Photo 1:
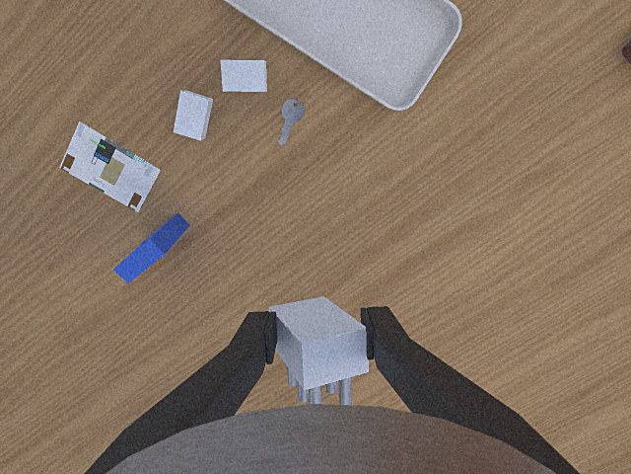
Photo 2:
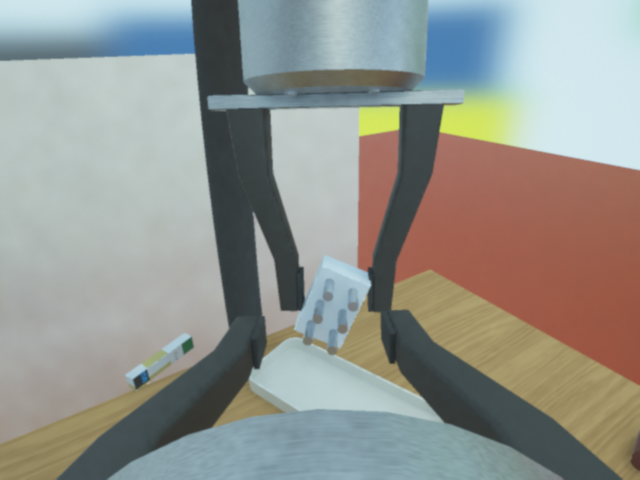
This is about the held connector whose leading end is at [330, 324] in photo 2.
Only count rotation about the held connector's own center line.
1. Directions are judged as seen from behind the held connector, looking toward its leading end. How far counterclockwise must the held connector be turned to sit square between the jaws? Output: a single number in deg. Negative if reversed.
-23
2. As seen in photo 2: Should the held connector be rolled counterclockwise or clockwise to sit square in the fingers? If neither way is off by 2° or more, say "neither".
Counterclockwise
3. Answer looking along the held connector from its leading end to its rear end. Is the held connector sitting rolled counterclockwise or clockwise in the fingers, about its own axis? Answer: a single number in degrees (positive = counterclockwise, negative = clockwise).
-23
